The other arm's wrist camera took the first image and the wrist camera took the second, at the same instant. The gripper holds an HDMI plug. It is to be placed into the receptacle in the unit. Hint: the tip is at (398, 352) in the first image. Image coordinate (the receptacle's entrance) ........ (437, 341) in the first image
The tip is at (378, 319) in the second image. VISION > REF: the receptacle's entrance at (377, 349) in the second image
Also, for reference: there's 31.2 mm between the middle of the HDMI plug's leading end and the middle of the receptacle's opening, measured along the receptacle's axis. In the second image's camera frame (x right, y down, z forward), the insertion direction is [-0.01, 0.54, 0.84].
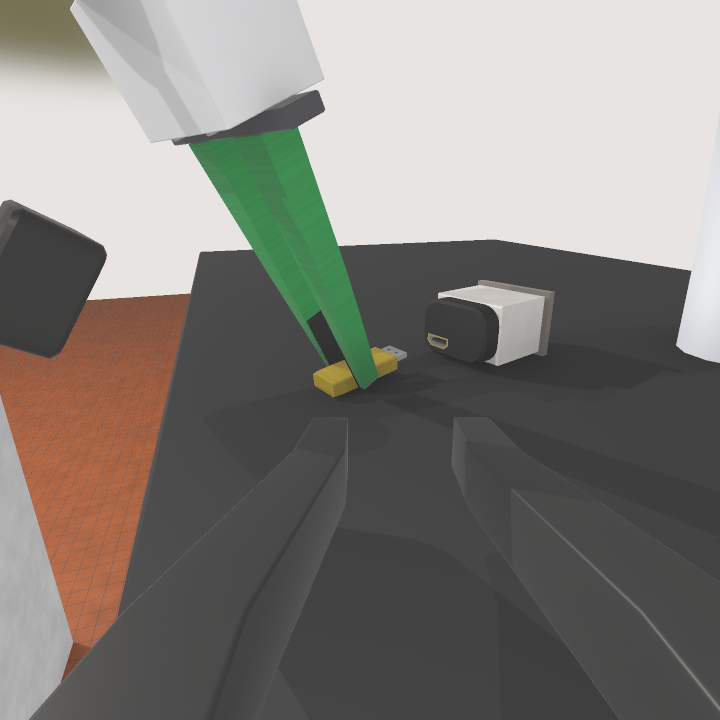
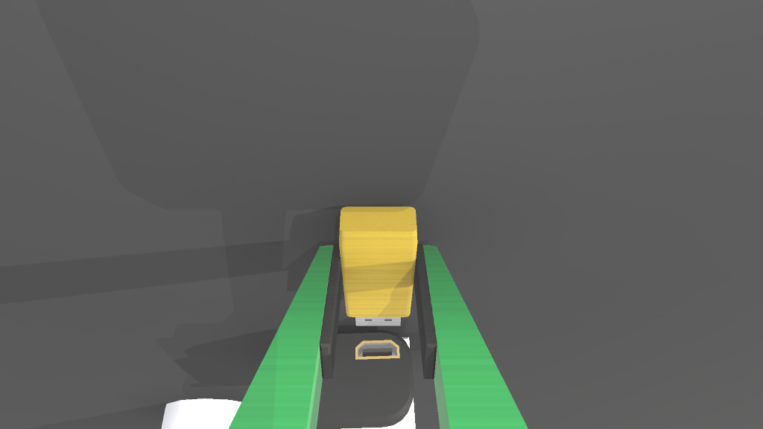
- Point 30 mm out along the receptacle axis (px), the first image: (400, 351)
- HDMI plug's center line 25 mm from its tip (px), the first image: (363, 367)
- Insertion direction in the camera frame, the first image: [0.79, -0.21, 0.57]
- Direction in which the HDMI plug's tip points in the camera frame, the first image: [0.78, -0.33, 0.53]
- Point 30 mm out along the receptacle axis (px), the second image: (378, 321)
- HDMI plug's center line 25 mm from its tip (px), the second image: (378, 277)
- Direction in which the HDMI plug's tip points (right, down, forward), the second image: [0.00, 0.64, 0.77]
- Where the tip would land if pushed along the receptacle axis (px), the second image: (377, 349)
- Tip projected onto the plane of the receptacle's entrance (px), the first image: (437, 341)
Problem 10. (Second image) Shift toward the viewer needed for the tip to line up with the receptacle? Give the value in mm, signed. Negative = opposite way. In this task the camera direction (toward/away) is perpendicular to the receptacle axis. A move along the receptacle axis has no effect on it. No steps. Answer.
0.0
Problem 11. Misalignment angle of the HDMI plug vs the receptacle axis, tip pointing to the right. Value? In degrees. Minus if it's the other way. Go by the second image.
1
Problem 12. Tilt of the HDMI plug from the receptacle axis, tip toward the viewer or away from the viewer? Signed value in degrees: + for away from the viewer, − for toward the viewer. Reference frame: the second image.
-7
